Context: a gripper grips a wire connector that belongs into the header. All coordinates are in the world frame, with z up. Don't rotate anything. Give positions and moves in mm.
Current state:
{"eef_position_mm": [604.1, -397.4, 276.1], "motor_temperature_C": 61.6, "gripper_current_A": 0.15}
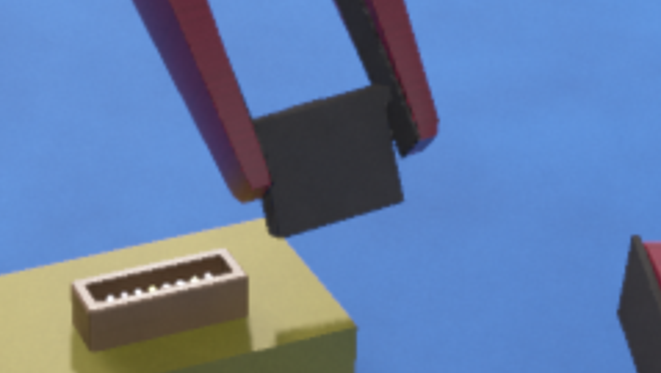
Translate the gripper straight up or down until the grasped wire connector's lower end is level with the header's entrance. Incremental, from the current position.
[0.0, 0.0, -2.5]
